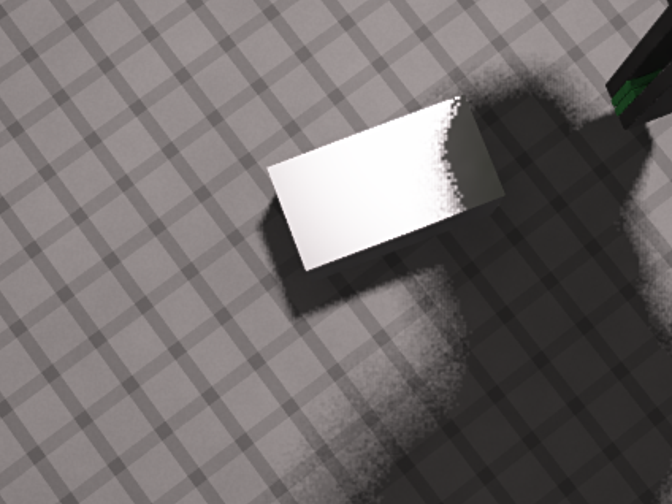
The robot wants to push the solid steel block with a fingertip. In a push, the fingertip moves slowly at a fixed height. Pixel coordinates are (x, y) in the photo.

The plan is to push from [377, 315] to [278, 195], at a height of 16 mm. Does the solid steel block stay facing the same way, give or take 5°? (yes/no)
no
